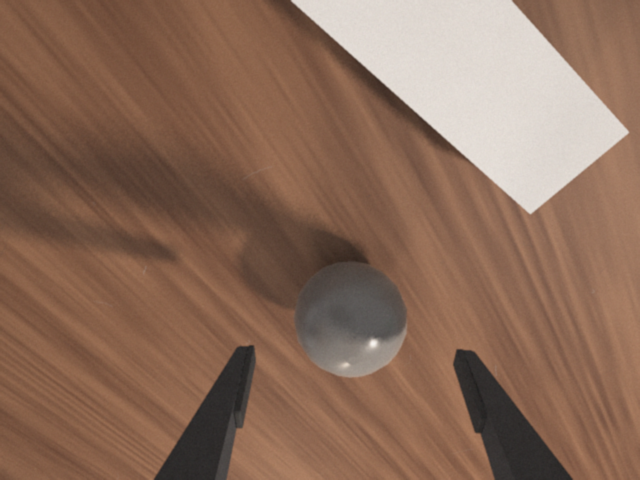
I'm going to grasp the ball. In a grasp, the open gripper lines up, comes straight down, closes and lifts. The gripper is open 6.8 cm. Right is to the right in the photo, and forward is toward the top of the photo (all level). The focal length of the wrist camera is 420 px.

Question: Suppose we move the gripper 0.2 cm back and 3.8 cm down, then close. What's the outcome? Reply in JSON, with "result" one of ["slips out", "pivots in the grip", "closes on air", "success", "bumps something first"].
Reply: {"result": "success"}

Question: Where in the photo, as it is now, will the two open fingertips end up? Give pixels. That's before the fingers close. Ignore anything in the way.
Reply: (269, 290) and (430, 292)
